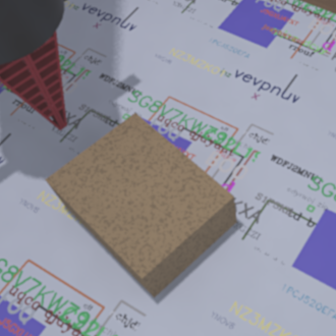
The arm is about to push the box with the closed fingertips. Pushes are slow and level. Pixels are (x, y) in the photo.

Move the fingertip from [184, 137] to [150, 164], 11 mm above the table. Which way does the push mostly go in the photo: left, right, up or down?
left

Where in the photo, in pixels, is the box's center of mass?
[144, 201]

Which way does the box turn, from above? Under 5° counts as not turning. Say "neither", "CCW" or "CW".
CCW
